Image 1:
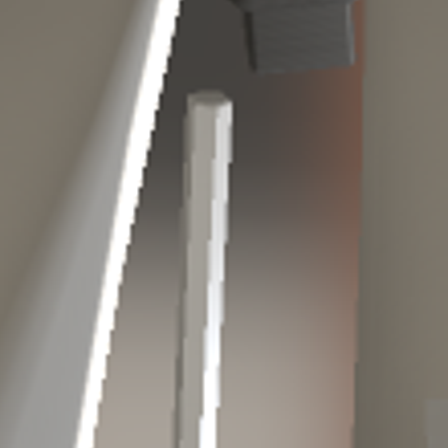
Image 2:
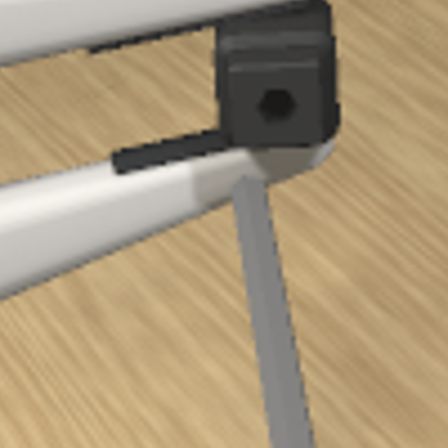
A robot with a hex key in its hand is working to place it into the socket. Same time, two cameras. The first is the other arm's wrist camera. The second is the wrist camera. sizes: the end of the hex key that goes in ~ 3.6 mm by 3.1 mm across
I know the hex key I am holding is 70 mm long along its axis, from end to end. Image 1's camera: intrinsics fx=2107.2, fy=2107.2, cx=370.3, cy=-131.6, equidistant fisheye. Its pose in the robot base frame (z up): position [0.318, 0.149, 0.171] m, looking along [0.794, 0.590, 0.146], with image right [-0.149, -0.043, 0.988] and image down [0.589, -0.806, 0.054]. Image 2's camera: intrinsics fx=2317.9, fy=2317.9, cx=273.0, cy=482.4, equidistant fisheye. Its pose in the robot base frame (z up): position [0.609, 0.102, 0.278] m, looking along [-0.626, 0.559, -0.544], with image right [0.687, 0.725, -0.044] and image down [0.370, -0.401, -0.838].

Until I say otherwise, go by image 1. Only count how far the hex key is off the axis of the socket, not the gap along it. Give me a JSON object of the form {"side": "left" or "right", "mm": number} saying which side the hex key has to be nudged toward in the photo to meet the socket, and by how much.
{"side": "right", "mm": 7.4}
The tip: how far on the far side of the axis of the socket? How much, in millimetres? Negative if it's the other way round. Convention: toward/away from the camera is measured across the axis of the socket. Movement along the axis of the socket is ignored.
-3.5
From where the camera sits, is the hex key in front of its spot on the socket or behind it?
in front
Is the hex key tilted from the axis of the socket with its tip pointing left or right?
Right
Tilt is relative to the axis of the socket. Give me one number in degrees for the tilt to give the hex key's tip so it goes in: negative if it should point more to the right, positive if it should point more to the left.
+7°
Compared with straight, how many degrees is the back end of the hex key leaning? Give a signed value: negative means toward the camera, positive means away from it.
+4°
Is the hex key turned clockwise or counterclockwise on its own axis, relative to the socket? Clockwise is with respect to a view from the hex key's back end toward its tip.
Clockwise
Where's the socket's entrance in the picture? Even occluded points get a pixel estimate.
(299, 56)
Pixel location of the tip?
(209, 97)
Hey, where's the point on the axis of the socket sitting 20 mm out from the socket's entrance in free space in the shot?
(317, 285)
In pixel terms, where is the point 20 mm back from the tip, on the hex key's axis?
(199, 322)
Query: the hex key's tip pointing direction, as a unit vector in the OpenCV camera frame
[0.07, -0.96, -0.25]
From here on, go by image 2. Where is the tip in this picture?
(248, 190)
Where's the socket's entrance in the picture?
(277, 107)
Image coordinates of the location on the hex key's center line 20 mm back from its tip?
(265, 286)
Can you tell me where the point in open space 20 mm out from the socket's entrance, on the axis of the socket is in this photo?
(278, 169)
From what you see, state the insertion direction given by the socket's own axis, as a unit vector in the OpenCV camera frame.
[0.00, -0.42, 0.91]
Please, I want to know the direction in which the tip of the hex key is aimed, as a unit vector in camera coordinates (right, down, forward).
[-0.08, -0.52, 0.85]
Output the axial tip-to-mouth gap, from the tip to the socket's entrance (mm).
1.8 mm
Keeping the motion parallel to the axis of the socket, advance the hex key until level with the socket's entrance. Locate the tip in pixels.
(248, 185)
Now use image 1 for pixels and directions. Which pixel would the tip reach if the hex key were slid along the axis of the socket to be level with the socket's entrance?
(207, 76)
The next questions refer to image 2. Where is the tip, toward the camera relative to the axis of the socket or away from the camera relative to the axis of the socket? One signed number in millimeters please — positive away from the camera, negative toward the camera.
7.7
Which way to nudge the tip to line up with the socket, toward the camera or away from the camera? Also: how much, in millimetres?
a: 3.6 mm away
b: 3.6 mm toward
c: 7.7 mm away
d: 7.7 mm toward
d
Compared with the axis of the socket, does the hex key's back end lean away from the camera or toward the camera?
Away
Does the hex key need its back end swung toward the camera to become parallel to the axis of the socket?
Yes
